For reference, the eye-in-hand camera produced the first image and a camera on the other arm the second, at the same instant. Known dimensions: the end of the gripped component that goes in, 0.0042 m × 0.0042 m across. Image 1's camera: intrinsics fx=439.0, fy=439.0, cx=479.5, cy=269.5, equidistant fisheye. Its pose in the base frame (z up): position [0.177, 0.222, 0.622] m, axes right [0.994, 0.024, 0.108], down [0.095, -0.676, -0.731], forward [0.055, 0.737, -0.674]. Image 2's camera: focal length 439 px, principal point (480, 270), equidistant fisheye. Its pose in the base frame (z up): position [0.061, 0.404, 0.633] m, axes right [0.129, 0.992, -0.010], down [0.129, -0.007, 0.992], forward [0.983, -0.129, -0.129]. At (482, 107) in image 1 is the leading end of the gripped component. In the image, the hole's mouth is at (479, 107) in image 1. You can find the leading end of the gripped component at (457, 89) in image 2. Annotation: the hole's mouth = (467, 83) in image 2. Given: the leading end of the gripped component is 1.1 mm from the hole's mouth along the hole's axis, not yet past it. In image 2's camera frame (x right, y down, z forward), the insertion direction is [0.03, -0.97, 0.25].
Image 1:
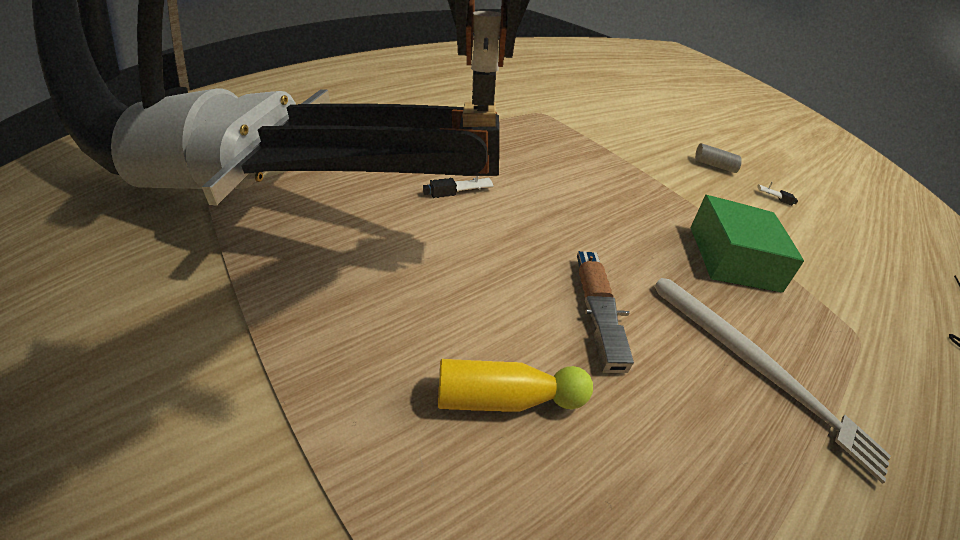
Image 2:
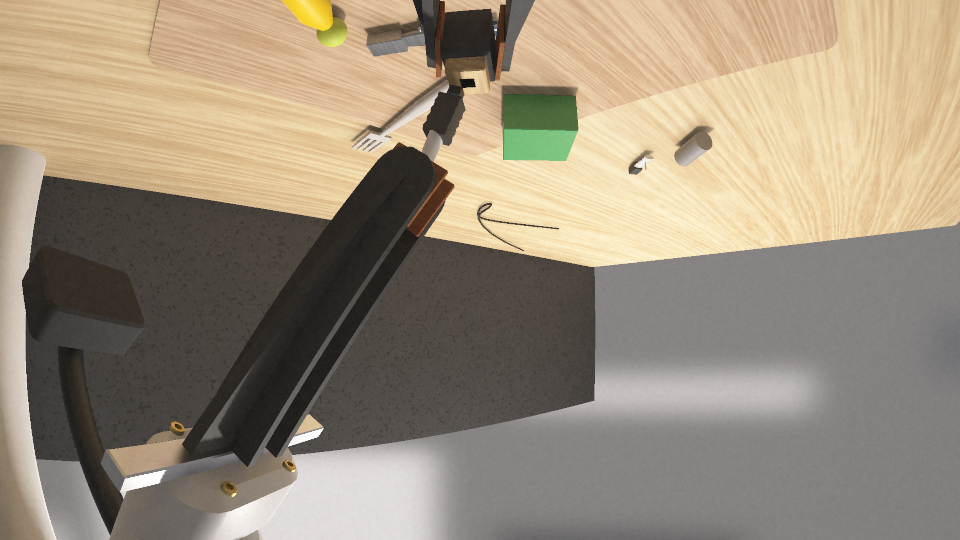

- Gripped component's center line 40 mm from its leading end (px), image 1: (487, 16)
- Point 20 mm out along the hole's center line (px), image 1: (478, 58)
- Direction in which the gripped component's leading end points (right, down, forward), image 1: [-0.03, 0.48, 0.88]
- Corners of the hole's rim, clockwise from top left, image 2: (459, 79), (474, 78), (476, 87), (461, 88)
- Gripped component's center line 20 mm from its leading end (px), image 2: (433, 142)
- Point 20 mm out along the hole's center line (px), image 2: (464, 136)
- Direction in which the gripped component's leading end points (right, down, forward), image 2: [0.34, -0.93, 0.14]
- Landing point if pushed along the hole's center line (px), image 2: (457, 86)
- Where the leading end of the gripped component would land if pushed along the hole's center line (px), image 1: (482, 110)
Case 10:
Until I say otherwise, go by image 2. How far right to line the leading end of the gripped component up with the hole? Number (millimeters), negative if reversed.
3.0
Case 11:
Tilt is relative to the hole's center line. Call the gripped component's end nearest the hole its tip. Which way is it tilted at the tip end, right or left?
right
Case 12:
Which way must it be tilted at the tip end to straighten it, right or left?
left
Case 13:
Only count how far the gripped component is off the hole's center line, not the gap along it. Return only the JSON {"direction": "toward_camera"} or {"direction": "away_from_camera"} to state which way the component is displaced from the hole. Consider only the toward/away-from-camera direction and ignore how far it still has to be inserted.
{"direction": "away_from_camera"}
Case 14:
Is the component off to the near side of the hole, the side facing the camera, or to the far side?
far
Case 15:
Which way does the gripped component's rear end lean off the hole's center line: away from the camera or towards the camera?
Away
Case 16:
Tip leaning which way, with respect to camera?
Toward the camera.
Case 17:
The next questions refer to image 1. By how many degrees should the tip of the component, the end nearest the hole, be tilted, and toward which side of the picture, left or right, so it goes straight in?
2.5° to the right
